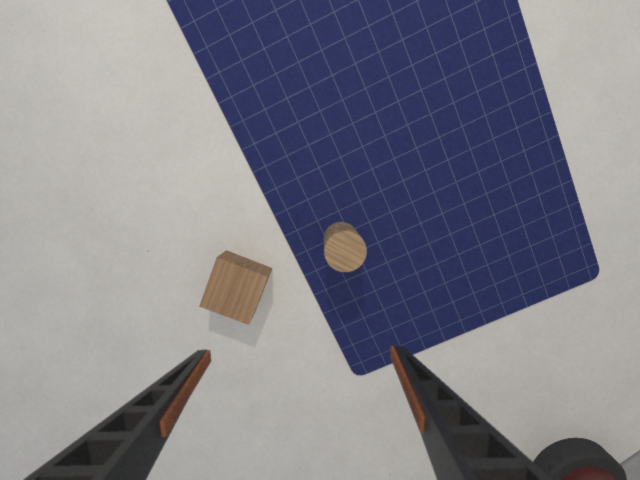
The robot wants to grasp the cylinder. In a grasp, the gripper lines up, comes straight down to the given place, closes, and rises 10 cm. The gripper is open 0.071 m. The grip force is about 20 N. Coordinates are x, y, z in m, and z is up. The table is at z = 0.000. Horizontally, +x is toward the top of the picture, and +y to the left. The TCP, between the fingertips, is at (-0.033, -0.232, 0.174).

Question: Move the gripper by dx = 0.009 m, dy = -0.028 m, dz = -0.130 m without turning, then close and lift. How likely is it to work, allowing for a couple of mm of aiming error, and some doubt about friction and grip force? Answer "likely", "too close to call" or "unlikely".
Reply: likely

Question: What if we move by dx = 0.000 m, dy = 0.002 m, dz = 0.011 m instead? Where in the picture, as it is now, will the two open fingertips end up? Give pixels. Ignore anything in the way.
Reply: (196, 372) and (392, 368)

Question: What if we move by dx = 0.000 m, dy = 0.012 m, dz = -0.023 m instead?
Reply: (201, 328) and (353, 325)

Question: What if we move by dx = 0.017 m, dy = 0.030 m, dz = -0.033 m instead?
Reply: (172, 285) and (316, 282)

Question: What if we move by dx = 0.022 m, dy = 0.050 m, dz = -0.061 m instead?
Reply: (159, 261) and (282, 258)
